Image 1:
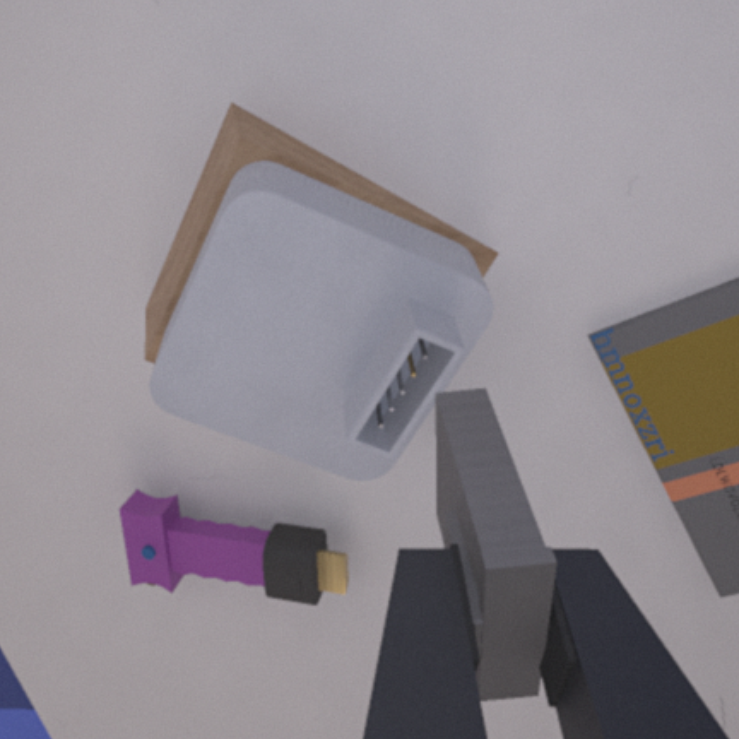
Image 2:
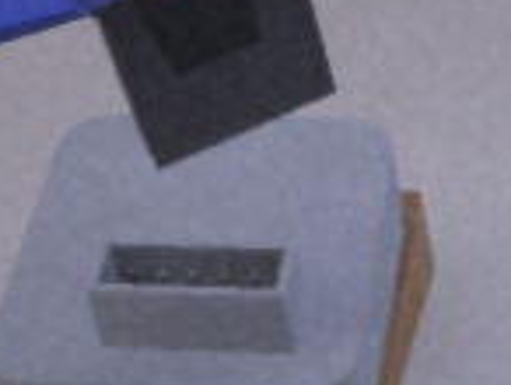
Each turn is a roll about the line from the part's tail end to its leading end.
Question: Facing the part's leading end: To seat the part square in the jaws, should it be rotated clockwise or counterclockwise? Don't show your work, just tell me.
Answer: counterclockwise
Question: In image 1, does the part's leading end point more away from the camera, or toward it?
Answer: away
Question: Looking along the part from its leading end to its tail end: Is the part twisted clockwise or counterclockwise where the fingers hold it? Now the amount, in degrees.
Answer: clockwise, 6°
